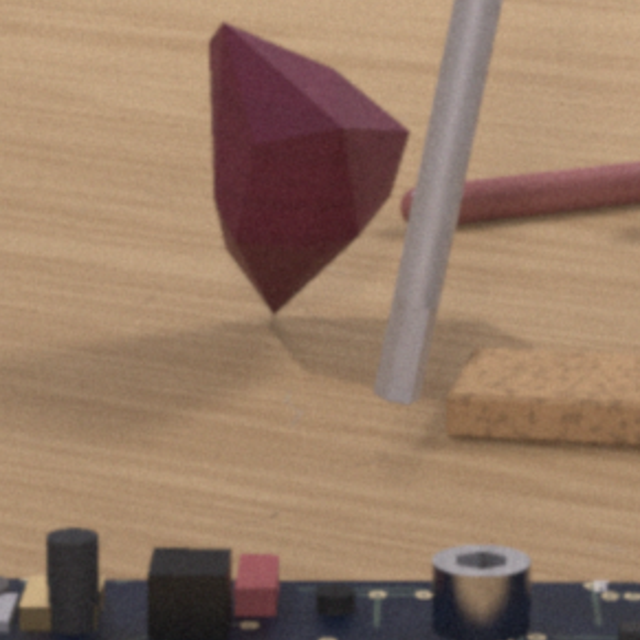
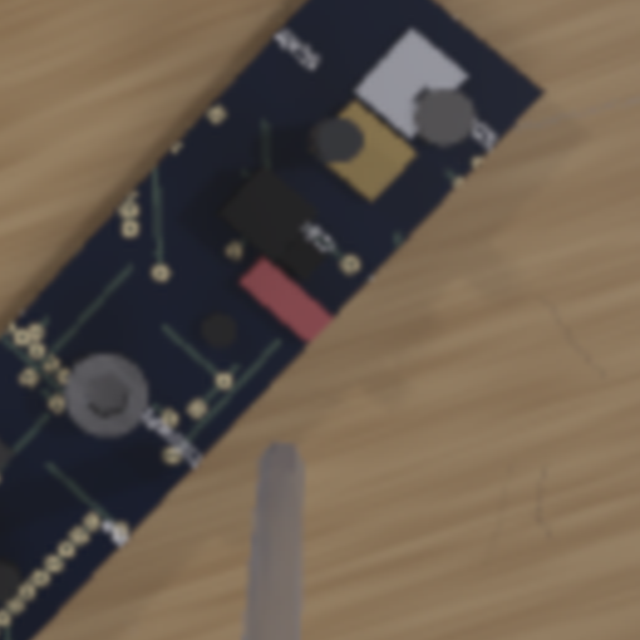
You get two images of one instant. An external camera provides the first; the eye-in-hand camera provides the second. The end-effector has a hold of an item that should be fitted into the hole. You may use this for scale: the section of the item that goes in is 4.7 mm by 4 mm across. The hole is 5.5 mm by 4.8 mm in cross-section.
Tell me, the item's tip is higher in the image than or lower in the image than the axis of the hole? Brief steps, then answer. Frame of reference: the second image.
Tip at (282, 460), hole at (106, 395)
Gap along the axis ≈ 10.9 mm
Pushed straight in, it lands at (272, 445)
Its miss has a component of 46.7 px toward the bottom of the picture
Scale that way ≈ 8.85 px/mm
Offset = 46.7 / 8.85 = 5.3 mm
So: lower

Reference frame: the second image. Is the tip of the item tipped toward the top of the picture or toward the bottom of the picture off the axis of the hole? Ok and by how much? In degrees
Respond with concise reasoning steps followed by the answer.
Tip at (282, 460)
30 mm back along its center line: (276, 558)
If it were straight, that would be at (315, 508)
The difference has a component of 52.9 px toward the bottom of the picture
At about 10.93 px/mm, that's 52.9 / 10.93 = 4.8 mm
Its tail end leans asin(4.8 / 30) = 9° that way, so its tip points toward the top of the picture
So: 9 degrees up

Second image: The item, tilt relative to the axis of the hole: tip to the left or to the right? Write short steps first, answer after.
Tip at (282, 460)
30 mm back along its center line: (276, 558)
If it were straight, that would be at (315, 508)
The difference has a component of 39.1 px to the left
At about 11.3 px/mm, that's 39.1 / 11.3 = 3.5 mm
Its tail end leans asin(3.5 / 30) = 7° that way, so its tip points to the right
So: right

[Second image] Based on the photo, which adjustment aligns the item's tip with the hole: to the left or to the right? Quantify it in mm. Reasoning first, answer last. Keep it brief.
Tip at (282, 460), hole at (106, 395)
Gap along the axis ≈ 10.9 mm
Pushed straight in, it lands at (272, 445)
Its miss has a component of 165.5 px to the right
Scale that way ≈ 9.07 px/mm
Offset = 165.5 / 9.07 = 18.2 mm
So: 18.2 mm left
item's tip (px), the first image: (395, 399)
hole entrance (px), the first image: (481, 560)
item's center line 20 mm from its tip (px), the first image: (436, 204)
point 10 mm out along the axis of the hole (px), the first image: (482, 458)
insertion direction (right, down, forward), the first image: [0.00, 0.98, 0.19]
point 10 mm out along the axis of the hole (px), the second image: (107, 405)
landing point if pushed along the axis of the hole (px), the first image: (395, 504)
